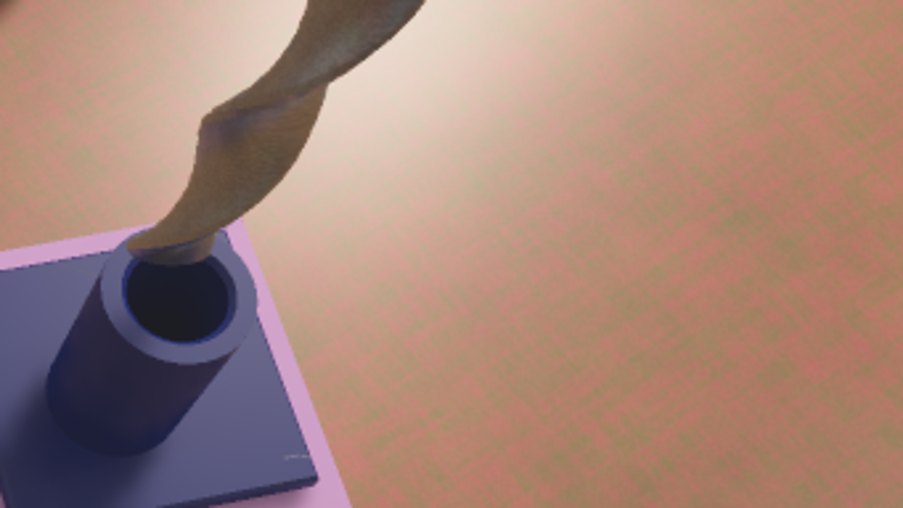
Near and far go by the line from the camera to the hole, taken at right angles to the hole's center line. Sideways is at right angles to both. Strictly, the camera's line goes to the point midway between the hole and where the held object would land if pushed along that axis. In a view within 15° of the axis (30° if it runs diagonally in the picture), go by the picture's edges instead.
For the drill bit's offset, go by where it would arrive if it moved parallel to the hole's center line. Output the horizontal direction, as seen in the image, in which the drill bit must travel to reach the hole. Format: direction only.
right
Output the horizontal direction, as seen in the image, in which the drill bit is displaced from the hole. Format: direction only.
left
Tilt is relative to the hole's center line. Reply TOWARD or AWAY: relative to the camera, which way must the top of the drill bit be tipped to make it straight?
TOWARD
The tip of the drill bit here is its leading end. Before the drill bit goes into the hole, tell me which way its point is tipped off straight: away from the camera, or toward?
Toward
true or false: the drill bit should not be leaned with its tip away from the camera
false
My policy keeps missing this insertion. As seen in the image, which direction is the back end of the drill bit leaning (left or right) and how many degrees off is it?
Right, 3 degrees
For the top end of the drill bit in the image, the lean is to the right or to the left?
right
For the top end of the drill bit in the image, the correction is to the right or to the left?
left
